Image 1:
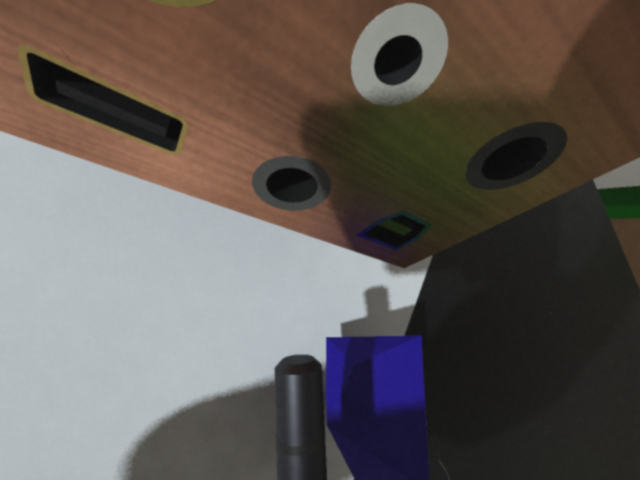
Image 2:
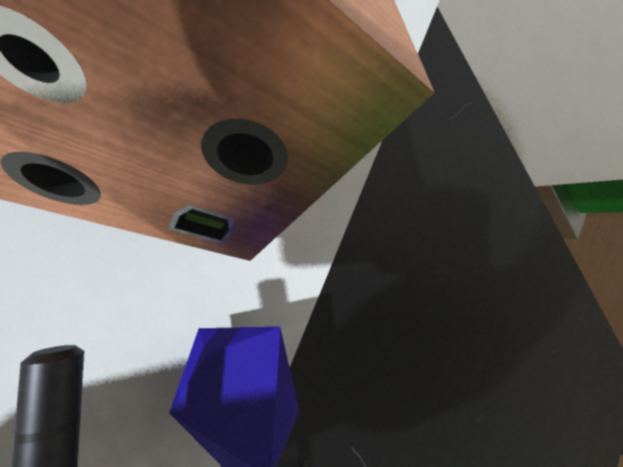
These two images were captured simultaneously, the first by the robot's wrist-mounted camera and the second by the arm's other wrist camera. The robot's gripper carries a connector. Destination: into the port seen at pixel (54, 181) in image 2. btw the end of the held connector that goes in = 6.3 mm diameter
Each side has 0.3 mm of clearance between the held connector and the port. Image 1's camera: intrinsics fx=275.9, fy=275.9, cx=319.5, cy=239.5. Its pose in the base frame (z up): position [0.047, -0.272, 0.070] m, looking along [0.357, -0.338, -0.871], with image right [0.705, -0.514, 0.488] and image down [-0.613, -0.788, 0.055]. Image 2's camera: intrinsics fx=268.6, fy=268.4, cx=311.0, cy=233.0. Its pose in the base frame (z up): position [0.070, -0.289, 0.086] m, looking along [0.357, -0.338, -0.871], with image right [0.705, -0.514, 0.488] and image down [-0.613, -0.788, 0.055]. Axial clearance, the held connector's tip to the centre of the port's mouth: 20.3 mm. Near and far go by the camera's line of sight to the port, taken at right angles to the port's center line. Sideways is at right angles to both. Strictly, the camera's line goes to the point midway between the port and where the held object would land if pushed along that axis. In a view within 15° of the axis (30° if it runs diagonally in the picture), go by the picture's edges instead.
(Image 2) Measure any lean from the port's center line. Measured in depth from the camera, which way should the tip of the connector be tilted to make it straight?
Away from the camera

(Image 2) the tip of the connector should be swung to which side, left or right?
right

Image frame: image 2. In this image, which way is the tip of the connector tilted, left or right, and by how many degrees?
Left, 18 degrees

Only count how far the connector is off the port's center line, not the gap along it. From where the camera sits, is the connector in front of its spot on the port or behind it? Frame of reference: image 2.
behind

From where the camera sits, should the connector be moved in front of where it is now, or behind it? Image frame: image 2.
in front
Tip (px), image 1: (298, 359)
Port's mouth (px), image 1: (292, 186)
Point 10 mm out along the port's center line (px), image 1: (288, 250)
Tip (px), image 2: (54, 349)
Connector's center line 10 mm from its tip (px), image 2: (49, 428)
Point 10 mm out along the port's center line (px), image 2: (14, 243)
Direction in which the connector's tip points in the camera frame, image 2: [-0.05, -0.99, 0.13]
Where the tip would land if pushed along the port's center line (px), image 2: (110, 225)
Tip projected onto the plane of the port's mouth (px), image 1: (301, 231)
